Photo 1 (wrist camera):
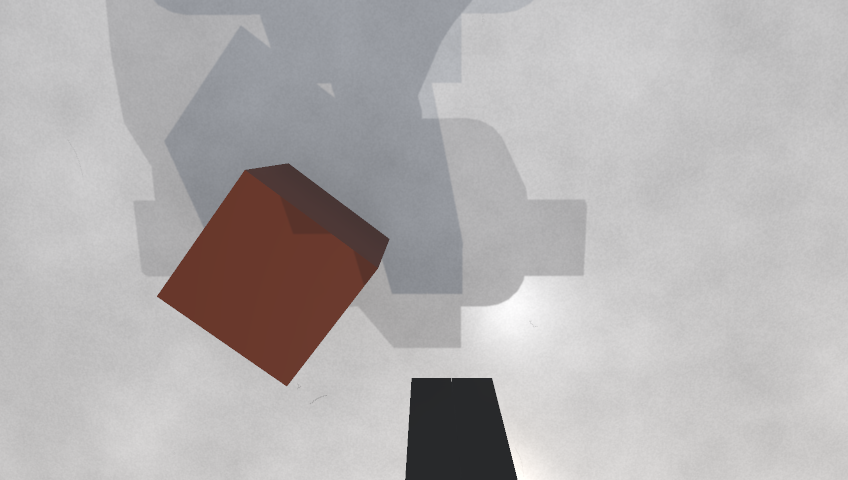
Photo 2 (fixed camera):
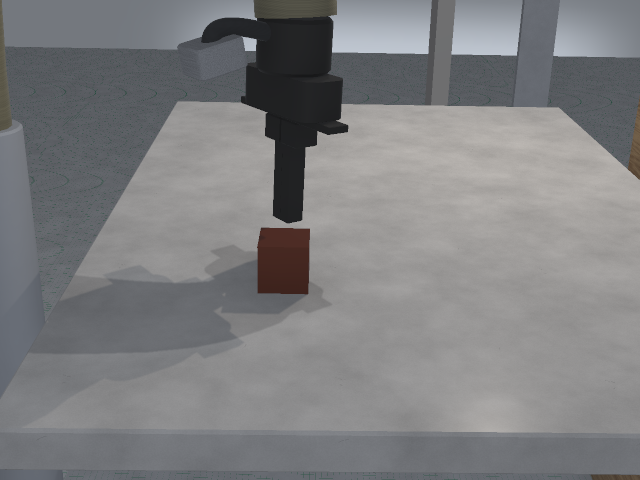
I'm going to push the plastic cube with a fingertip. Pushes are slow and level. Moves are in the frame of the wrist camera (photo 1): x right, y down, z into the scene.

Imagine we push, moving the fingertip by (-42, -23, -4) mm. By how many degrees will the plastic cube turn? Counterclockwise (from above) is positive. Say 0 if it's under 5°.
-24

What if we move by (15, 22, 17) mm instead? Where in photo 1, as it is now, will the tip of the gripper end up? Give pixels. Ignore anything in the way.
(497, 454)

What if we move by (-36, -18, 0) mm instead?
(322, 336)
